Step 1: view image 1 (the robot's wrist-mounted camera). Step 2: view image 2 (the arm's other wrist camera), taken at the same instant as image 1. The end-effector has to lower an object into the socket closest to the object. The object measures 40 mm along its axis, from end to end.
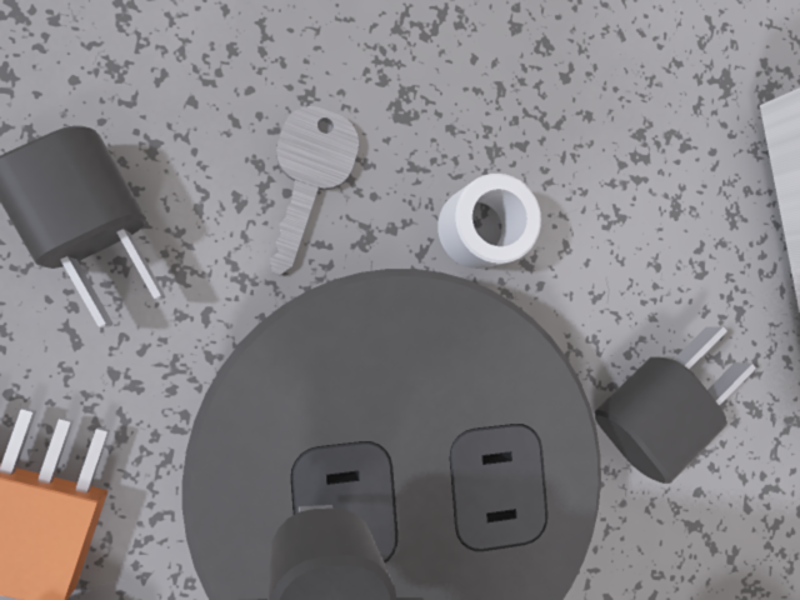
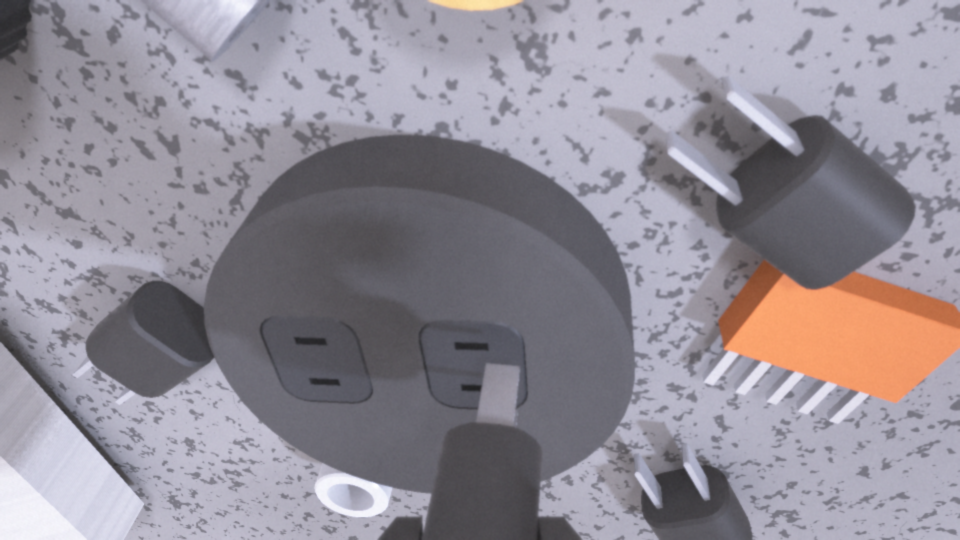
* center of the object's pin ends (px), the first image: (315, 541)
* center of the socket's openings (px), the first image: (345, 507)
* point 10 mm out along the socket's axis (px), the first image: (350, 523)
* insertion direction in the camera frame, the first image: [-0.18, 0.03, 0.98]
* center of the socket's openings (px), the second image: (474, 367)
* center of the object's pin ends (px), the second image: (502, 388)
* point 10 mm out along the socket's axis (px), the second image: (467, 405)
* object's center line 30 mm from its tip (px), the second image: (482, 531)
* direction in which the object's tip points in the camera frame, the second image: [0.13, -0.63, 0.77]
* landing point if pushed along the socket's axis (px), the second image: (506, 358)
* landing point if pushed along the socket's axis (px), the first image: (313, 528)

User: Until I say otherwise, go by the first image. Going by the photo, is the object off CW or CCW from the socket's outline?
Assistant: It's off 4.8° CW.

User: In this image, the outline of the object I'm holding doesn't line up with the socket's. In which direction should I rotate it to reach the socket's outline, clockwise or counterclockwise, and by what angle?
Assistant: Counterclockwise, 4.8°.

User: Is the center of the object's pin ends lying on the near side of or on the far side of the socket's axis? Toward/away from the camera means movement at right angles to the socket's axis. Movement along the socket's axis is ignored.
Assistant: far side
